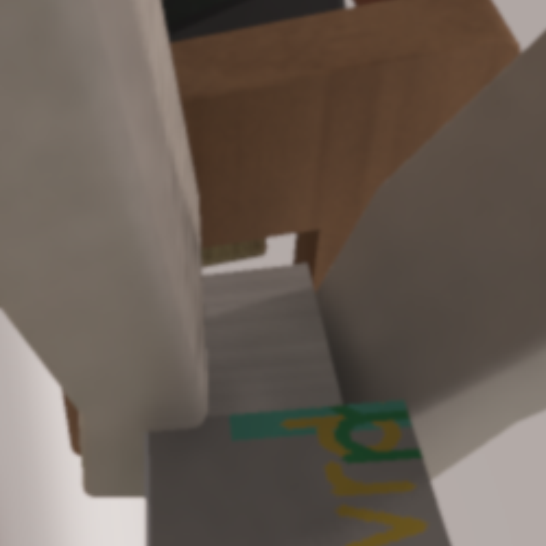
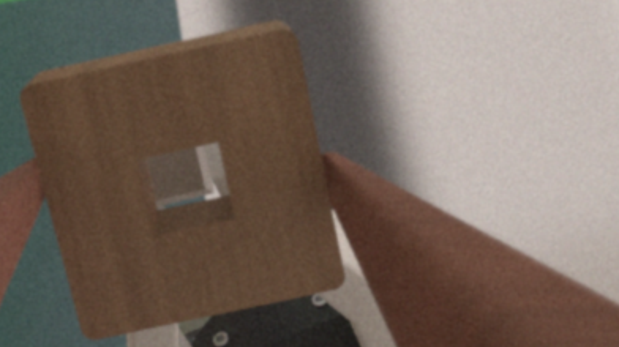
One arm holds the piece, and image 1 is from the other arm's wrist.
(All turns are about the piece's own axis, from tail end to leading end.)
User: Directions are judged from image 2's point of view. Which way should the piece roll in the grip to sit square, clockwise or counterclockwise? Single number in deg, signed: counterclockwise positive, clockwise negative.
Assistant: -11.6
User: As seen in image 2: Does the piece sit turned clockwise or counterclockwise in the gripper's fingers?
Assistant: Counterclockwise
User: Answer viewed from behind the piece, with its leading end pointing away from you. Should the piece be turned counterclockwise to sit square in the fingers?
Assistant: No
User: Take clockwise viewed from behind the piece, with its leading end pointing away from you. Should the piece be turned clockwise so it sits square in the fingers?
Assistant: Yes
